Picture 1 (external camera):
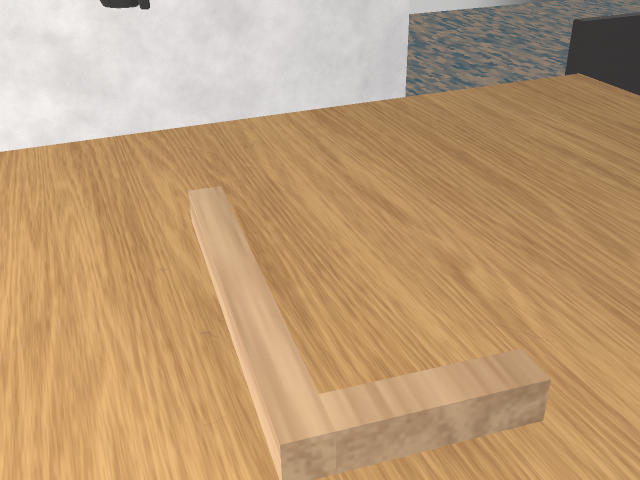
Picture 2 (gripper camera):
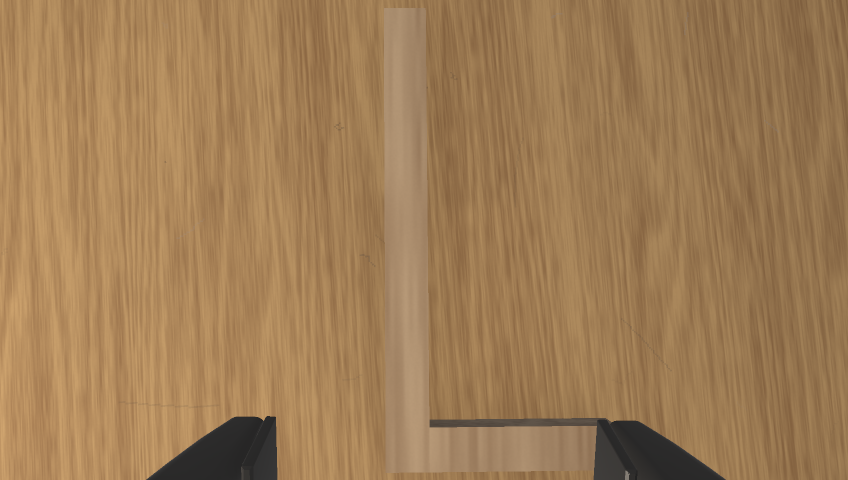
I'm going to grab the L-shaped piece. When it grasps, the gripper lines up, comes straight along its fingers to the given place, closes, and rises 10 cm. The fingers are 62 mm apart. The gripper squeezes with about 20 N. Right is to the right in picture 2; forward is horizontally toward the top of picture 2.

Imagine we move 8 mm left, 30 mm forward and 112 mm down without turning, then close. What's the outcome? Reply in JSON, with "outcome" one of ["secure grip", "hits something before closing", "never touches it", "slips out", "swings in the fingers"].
{"outcome": "secure grip"}

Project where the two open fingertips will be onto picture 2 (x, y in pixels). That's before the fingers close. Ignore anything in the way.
[316, 297] and [491, 299]

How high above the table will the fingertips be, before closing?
9 mm
